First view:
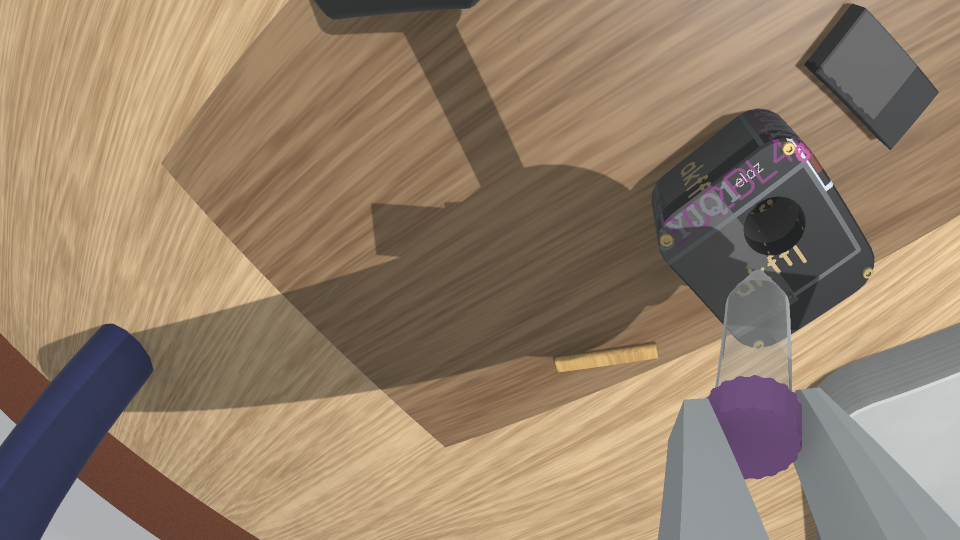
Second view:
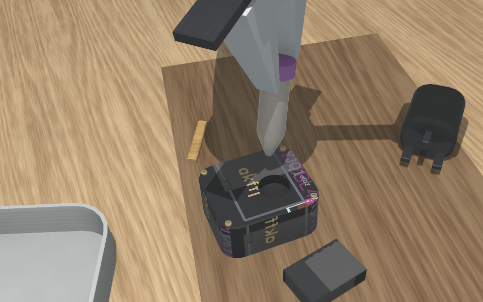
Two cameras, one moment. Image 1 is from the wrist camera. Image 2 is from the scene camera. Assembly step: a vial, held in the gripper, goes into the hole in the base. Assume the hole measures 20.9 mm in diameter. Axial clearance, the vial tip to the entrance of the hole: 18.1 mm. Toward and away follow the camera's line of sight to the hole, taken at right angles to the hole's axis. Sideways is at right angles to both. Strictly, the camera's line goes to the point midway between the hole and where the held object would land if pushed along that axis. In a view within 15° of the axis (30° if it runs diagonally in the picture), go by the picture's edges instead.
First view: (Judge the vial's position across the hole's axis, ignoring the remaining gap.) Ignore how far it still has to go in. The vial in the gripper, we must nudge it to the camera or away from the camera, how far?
To the camera, 0.9 mm.
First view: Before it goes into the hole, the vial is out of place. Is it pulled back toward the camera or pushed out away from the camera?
Pushed out
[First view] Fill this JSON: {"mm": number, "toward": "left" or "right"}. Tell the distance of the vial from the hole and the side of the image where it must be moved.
{"mm": 11.0, "toward": "right"}
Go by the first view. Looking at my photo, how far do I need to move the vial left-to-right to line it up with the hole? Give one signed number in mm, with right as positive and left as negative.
+11.0 mm
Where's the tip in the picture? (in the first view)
[758, 276]
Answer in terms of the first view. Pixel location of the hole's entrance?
[775, 226]
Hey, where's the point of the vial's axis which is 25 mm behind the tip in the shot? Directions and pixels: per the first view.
[756, 328]
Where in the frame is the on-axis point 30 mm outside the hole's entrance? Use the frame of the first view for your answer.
[802, 282]
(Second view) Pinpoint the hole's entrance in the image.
[274, 186]
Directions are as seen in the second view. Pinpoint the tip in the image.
[268, 154]
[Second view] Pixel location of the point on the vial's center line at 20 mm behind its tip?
[271, 126]
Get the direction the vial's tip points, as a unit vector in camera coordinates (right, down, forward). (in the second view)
[-0.05, 0.86, 0.51]
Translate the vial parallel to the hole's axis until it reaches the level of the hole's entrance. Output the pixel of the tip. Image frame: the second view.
[269, 174]
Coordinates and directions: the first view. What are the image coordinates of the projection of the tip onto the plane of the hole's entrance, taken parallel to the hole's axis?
[745, 243]
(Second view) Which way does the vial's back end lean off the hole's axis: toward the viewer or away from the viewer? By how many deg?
away, 12°
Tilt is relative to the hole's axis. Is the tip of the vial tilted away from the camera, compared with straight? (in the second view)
No
